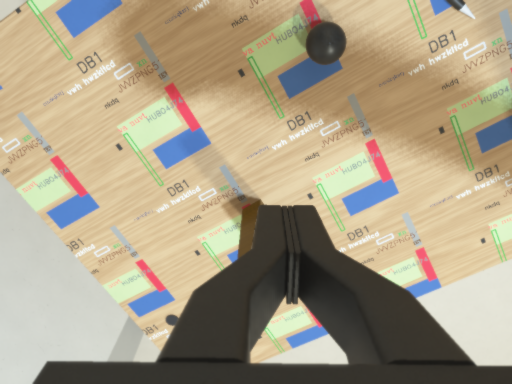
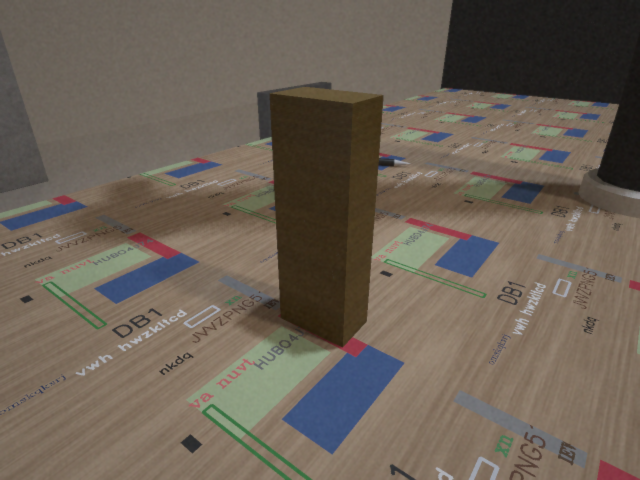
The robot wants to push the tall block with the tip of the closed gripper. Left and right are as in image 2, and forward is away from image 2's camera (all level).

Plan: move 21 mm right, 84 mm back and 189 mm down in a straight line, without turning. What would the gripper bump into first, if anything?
Nothing
